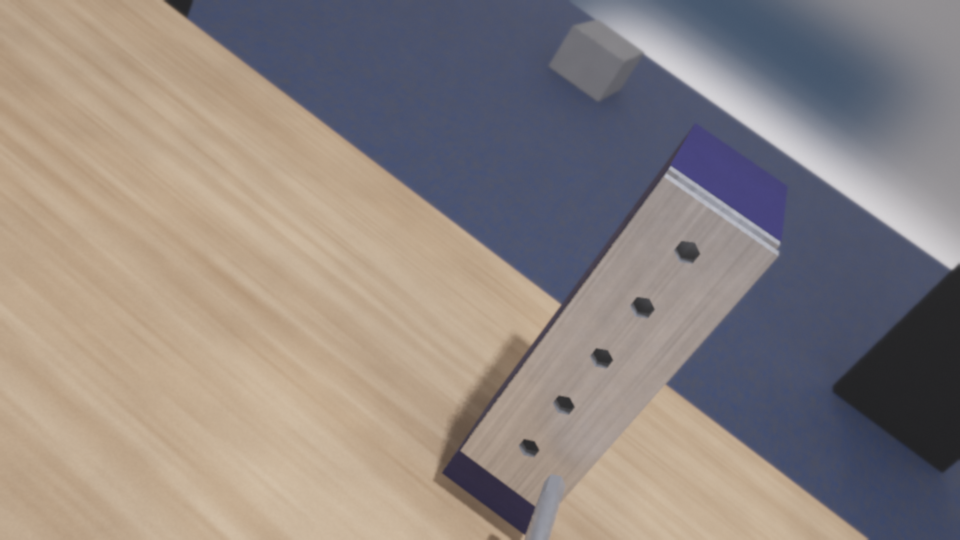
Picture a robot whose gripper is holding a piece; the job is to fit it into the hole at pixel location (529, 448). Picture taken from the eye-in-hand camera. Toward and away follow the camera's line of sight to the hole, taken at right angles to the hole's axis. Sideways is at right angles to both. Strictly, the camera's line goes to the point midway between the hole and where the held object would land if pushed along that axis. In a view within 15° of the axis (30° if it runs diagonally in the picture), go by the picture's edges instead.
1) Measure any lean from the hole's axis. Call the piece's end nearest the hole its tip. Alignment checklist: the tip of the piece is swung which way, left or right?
left
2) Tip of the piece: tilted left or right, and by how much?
Left by 3°
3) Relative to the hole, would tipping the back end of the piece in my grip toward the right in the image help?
No
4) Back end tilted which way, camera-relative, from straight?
Toward the camera.
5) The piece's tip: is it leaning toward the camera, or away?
away
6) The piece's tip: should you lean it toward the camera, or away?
toward
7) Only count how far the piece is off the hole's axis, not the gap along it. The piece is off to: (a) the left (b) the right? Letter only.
b
